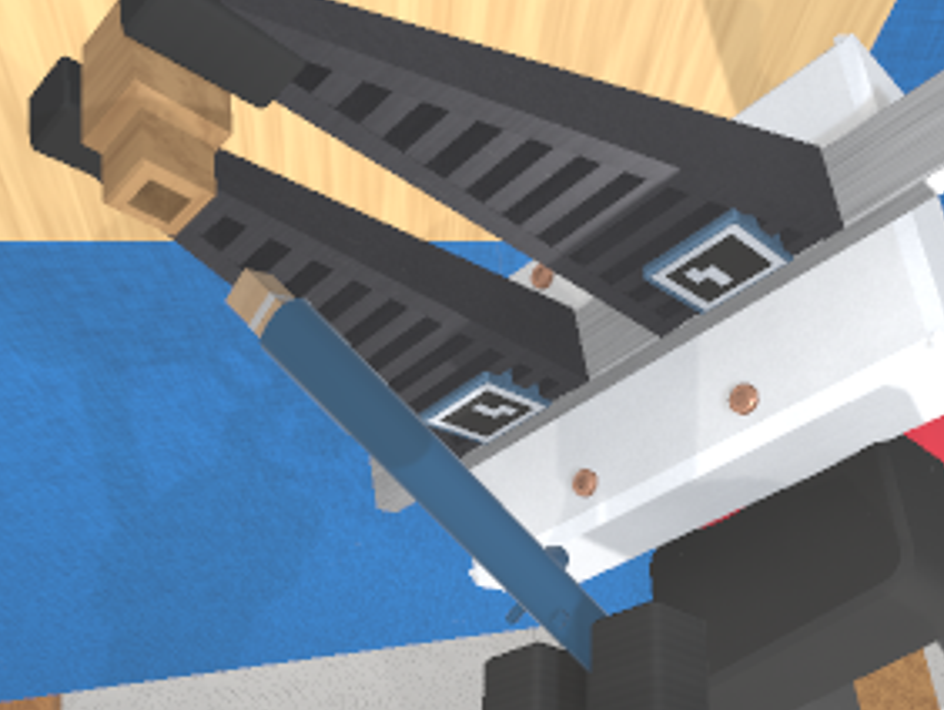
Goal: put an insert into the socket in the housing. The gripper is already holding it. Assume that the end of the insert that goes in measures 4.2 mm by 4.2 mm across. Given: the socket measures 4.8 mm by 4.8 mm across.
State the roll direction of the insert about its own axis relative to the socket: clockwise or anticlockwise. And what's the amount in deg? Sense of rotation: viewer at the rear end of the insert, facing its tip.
Can't tell exactly from this view: probably between 30° clockwise and 1° clockwise. A closer look or another angle would help.

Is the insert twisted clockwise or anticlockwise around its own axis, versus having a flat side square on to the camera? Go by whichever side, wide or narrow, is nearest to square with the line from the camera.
anticlockwise

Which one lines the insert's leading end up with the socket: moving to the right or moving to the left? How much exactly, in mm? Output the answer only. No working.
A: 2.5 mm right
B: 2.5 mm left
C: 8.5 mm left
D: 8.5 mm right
C

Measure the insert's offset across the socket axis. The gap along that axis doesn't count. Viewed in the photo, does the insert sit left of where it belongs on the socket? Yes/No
No

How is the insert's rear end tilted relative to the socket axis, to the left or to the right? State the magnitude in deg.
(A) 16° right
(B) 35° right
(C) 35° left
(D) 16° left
B

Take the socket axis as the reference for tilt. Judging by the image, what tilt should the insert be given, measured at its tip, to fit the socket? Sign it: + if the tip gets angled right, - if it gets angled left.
35°
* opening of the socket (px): [159, 202]
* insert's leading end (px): [247, 287]
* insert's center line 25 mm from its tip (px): [407, 449]
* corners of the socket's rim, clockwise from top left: [149, 179], [191, 199], [168, 223], [126, 204]
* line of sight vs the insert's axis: 56°
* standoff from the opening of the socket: 11.9 mm
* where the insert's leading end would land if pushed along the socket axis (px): [242, 195]
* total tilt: 36°
